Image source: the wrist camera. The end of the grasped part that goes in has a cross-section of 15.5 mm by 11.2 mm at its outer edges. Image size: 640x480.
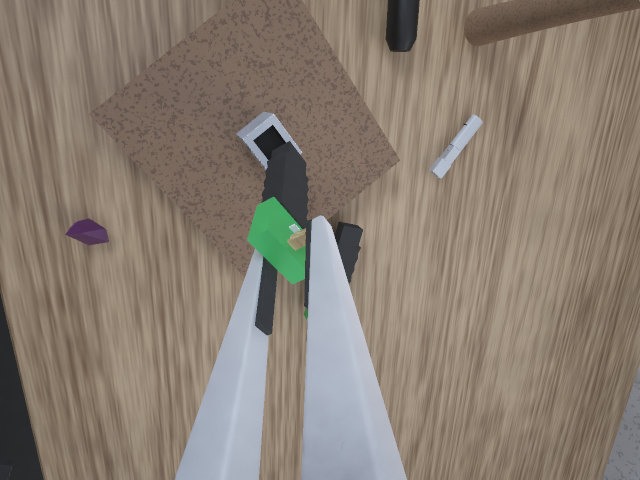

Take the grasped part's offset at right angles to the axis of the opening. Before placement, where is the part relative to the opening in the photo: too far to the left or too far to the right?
It's too far to the right.
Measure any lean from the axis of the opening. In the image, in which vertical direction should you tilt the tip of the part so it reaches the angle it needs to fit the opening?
Down
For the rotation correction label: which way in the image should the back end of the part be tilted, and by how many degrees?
Right, 14.3°
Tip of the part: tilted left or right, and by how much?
Right by 14.3°
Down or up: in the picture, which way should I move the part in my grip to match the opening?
up
